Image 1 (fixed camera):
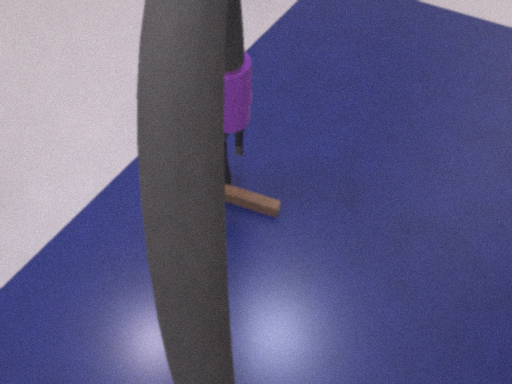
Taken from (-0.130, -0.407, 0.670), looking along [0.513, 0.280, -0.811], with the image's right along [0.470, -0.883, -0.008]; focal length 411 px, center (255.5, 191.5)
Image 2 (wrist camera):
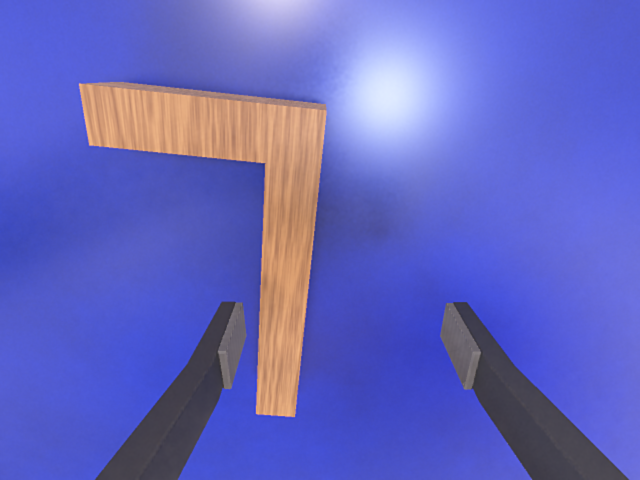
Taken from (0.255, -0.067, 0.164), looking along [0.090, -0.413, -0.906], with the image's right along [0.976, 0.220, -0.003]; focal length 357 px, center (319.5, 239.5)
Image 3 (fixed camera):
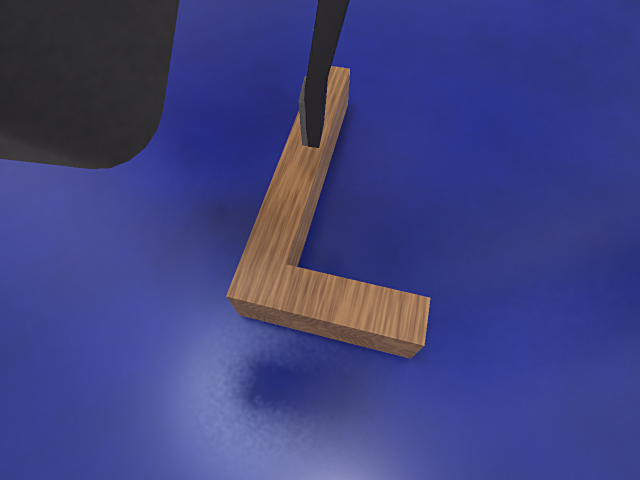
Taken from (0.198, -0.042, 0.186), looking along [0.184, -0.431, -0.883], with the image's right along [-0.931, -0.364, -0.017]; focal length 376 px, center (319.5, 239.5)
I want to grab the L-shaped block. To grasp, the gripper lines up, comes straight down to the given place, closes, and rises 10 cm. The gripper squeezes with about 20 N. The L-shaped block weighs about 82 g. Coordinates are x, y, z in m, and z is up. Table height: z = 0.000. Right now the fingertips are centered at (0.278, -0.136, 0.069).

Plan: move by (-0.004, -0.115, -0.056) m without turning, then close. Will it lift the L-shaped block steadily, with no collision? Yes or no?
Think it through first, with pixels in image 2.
Open fingertips: (231, 409) and (339, 410)
Their height above the table: 0.013 m
Way in: clear.
Between the pads: nothing. They close 0.007 m to the side of it.
Answer: No

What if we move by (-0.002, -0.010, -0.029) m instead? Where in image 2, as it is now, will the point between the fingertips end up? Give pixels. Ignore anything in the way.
(329, 293)

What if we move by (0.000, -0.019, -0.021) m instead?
(329, 324)
